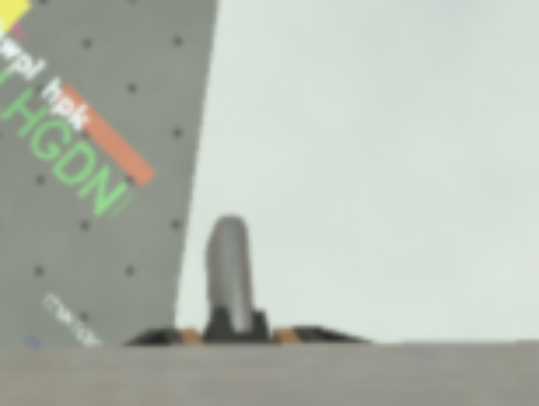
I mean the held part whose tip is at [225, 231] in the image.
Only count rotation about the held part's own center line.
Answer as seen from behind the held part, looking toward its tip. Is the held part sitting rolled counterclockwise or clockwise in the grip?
Clockwise
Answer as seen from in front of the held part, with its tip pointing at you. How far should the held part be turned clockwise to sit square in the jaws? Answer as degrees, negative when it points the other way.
9
